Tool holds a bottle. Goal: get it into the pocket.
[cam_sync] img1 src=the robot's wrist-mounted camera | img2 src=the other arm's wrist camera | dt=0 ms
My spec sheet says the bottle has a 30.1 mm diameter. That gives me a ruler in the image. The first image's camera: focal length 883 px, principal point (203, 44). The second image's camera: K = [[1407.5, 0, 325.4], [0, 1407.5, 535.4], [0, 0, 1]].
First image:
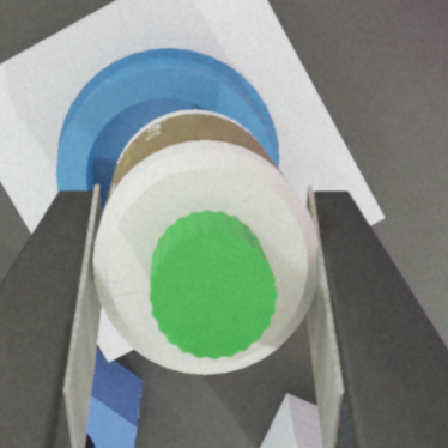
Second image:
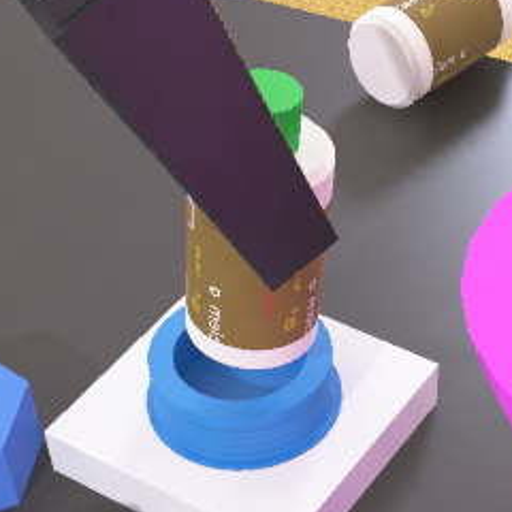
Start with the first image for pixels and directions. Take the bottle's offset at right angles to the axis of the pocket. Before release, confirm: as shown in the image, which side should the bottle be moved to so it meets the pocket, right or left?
Left

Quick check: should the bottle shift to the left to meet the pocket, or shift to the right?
It should shift to the left.

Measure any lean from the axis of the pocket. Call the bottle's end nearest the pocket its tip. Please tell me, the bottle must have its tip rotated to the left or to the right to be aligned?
To the right.

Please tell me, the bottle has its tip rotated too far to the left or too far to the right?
Too far to the left.

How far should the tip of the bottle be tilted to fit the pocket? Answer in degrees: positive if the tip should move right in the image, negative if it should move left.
+2°

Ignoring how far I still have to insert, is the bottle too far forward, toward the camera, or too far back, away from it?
It's too far forward.

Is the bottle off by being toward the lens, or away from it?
Toward the lens, 2 mm.

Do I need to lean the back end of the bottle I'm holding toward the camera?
No.

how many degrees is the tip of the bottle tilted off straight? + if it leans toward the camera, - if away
-6°
